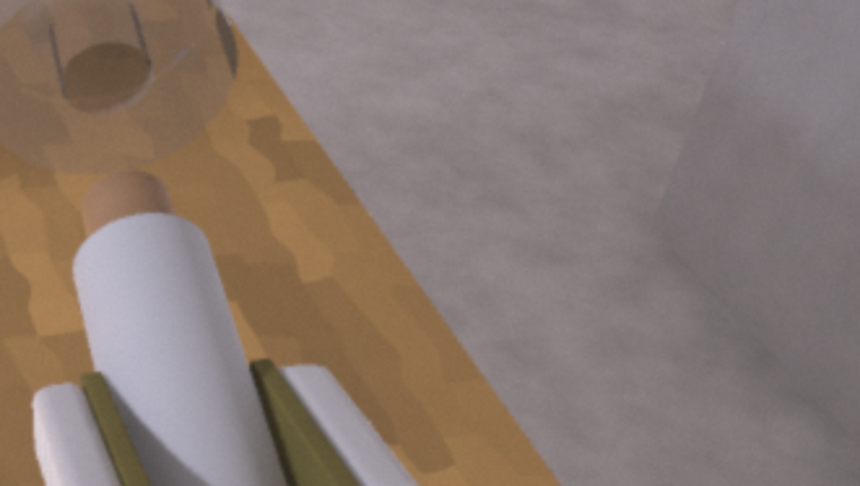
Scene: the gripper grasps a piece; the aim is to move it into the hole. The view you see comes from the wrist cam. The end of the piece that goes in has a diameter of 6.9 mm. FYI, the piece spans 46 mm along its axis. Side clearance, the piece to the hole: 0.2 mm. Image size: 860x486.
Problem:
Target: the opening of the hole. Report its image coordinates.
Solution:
(106,79)
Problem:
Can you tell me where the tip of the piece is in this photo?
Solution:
(124,201)
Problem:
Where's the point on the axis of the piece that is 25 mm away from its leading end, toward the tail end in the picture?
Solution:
(194,456)
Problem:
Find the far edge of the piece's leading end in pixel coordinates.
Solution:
(131,230)
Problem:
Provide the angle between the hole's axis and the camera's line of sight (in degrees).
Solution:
40°
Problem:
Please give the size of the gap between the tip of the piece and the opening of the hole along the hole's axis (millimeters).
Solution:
7 mm
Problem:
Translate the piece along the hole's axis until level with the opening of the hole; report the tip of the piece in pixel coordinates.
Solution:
(109,139)
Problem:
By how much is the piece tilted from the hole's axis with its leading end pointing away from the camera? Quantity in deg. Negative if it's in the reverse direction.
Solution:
-1
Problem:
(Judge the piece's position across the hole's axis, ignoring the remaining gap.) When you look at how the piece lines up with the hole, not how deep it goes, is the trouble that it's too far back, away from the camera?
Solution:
Yes
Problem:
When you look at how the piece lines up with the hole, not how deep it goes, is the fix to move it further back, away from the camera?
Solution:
No
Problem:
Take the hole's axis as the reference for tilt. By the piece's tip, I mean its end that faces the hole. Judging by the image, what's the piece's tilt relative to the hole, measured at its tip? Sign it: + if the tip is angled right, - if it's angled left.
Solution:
-2°
